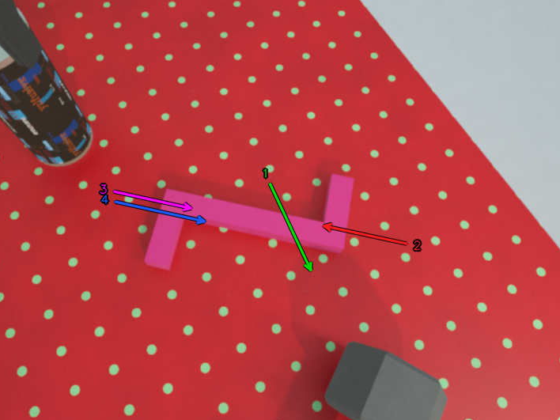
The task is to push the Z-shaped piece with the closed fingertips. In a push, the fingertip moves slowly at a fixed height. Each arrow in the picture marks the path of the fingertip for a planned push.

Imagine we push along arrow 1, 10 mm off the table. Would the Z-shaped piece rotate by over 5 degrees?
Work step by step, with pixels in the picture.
The push goes from (270, 183) to (310, 269).
In the picture, it goes mostly down.
The center of mass is at (252, 220).
The push's line passes right of the center of mass.
Pushing down, right of the center of mass, turns it clockwise.
Answer: Yes.
